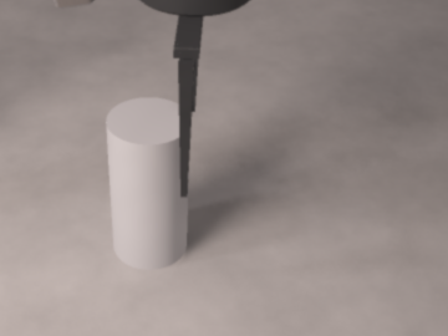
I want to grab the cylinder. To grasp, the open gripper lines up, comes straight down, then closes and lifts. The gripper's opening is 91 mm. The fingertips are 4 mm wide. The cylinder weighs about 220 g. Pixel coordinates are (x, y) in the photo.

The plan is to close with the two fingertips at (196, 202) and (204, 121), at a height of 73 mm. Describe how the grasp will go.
The fingers miss it, and close on air.
